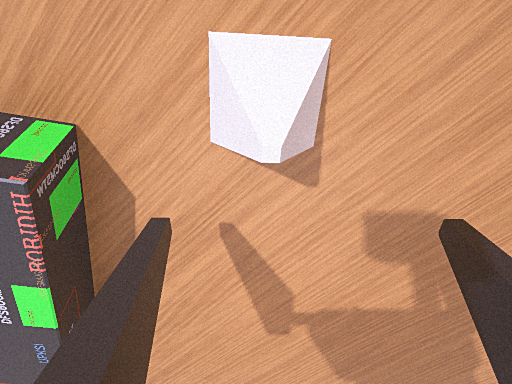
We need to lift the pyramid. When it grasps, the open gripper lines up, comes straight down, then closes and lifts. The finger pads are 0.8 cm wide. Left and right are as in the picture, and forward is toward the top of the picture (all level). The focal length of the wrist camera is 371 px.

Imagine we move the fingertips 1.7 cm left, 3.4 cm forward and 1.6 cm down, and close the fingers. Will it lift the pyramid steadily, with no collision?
Yes
